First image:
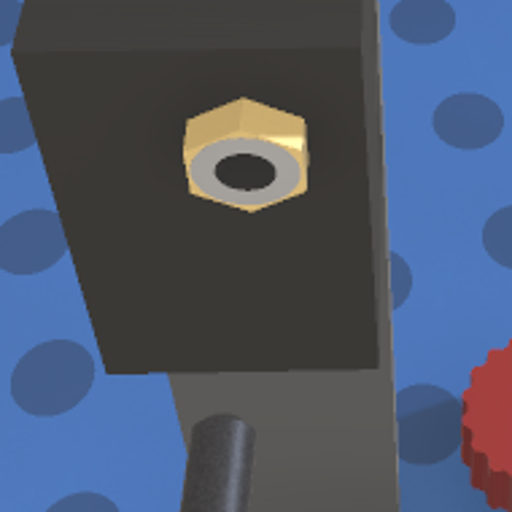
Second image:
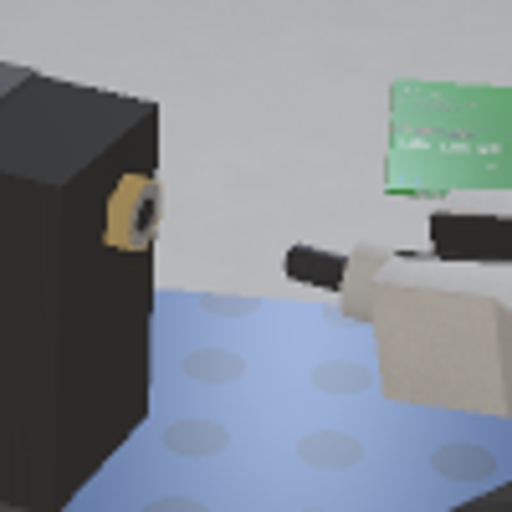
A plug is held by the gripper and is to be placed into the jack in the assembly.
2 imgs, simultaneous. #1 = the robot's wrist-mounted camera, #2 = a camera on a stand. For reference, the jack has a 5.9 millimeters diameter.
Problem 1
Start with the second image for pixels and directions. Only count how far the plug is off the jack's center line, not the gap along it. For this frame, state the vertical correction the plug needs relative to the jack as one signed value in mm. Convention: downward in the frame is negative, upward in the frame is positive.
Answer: +1.1 mm

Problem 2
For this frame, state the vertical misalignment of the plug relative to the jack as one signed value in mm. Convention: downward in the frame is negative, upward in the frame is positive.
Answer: -1.1 mm

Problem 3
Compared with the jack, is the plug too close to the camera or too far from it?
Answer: Too far
